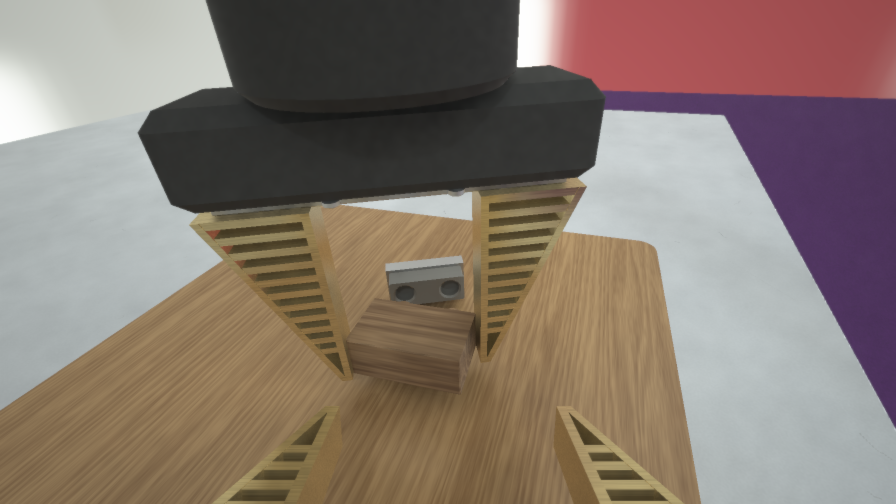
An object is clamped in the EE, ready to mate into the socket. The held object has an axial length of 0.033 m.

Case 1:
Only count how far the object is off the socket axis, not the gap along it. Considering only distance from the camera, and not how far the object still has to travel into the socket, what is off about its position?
It is too close to the camera

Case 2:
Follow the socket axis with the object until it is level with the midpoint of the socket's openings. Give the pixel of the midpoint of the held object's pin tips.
(426, 285)

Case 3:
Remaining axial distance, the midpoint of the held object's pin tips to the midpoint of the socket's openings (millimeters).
19.7 mm

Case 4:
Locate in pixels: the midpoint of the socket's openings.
(427, 291)

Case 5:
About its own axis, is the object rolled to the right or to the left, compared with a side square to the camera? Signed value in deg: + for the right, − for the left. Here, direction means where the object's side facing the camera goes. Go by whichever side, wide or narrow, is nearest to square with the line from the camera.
-24.0

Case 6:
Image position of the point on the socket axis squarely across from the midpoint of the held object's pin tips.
(431, 318)

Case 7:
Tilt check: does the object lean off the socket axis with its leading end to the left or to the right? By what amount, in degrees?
Right, 23.1°

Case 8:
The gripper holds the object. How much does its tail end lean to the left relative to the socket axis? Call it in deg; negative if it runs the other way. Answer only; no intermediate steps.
+23.1

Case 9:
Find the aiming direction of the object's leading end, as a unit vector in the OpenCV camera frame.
[0.27, -0.50, 0.82]

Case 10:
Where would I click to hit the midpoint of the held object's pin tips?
(429, 311)

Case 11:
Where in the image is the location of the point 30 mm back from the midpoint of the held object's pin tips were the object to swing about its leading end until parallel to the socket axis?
(437, 363)
